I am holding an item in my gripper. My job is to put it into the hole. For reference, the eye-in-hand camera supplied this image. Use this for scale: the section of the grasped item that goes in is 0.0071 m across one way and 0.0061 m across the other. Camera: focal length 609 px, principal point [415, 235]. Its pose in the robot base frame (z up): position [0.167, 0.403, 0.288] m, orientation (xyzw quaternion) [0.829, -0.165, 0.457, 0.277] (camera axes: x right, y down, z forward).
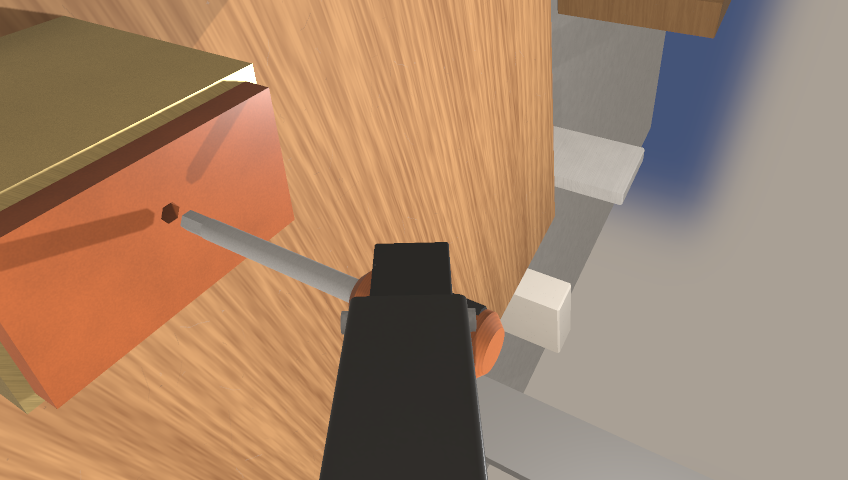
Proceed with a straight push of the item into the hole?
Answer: Yes. It's lined up and straight, so guide it straight in.
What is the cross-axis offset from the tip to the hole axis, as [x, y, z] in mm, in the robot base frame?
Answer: [-0.1, -0.2, 0.0]
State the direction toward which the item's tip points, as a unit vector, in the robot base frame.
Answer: [0.00, -0.01, -1.00]
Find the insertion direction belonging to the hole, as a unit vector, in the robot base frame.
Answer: [0.00, 0.00, -1.00]
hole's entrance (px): [170, 212]
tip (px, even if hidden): [188, 219]
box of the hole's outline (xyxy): [161, 202, 179, 223]
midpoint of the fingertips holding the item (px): [414, 303]
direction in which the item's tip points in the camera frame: [-0.85, -0.30, 0.44]
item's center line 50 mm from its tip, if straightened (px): [306, 270]
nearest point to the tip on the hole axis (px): [187, 220]
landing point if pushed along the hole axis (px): [170, 212]
